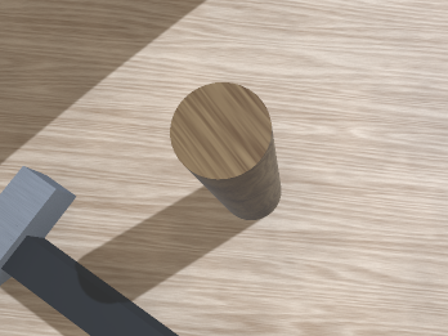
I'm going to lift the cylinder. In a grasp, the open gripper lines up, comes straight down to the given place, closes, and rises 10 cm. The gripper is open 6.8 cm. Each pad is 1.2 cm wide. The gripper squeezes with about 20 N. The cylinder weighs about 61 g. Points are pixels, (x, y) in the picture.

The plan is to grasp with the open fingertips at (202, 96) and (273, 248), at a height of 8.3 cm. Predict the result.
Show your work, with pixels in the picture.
Way in: clear.
The fingers overlap it by 2.9 cm from their tips.
Width at the pads: 3.5 cm
Once gripped, the pads press on it head-on.
Weight: about 61 g
Center of mass: (240, 168), 0.2 cm horizontally from the middle of where it's gripped
The pads can hold that.
Answer: It's held firmly, and lifts cleanly.
